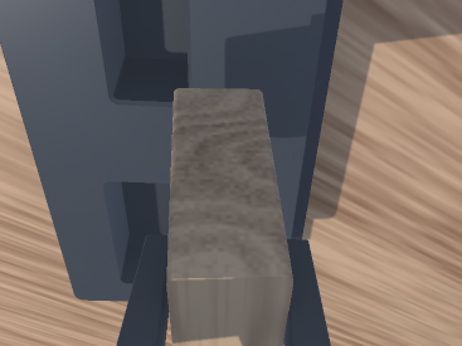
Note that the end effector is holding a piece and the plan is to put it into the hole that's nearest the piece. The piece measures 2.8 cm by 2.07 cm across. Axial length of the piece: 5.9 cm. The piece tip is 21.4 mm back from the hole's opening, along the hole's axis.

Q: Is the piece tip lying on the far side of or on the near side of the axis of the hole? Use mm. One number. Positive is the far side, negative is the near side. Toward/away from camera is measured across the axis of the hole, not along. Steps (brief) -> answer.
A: Tip at (218, 141), hole at (146, 52)
Gap along the axis ≈ 21.4 mm
Pushed straight in, it lands at (220, 96)
Its miss has a component of 28.1 px to the far side
Scale that way ≈ 3.56 px/mm
Offset = 28.1 / 3.56 = 7.9 mm
Answer: 7.9

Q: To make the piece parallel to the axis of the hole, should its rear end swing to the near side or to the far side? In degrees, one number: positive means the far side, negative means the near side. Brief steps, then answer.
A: If it were straight, the piece would be seen about 34° from end-on
It's seen about 33° from end-on
Its rear end leans 34 - 33 = 1° to the near side, so its tip points to the far side
Answer: 1

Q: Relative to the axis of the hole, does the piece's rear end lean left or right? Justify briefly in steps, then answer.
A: Tip at (218, 141)
50 mm back along its center line: (226, 291)
If it were straight, that would be at (210, 291)
The difference has a component of 15.6 px right
At about 5.22 px/mm, that's 15.6 / 5.22 = 3.0 mm
Its rear end leans asin(3.0 / 50) = 3° that way, so its tip points left
Answer: Right

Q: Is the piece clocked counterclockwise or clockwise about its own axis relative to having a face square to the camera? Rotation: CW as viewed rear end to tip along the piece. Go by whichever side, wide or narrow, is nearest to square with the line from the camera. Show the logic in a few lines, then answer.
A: Across its tip, its midline runs from (176, 141) to (259, 141)
Square to the camera, that would run from (176, 143) to (259, 139)
So it's rolled about 3° clockwise
Answer: Clockwise
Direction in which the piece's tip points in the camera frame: [-0.07, -0.76, 0.64]
